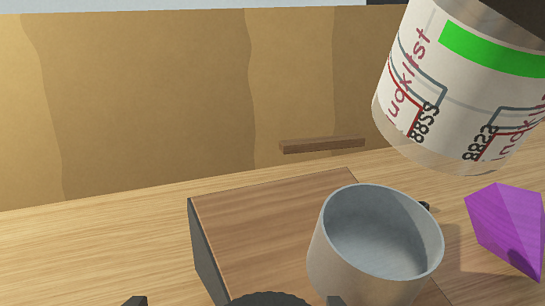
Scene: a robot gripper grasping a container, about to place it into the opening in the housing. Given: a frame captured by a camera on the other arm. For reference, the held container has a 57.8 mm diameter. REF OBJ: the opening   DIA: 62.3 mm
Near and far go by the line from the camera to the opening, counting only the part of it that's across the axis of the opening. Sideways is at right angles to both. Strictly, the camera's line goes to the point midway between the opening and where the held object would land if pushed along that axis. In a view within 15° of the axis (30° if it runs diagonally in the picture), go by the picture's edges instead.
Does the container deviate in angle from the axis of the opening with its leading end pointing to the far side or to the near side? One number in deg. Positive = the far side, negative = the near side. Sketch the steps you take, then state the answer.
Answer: If it were straight, the container would be seen about 61° from end-on
It's seen about 54° from end-on
Its back end leans 61 - 54 = 7° to the near side, so its leading end points to the far side
Final answer: 7
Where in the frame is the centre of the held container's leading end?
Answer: [440, 124]
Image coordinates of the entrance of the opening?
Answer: [382, 226]
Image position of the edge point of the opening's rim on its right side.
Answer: [440, 254]
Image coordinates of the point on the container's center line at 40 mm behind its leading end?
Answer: [490, 34]
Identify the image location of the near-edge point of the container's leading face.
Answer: [420, 165]
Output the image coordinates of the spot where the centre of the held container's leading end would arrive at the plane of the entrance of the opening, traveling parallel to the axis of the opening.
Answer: [387, 229]
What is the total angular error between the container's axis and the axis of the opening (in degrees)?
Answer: 7 degrees
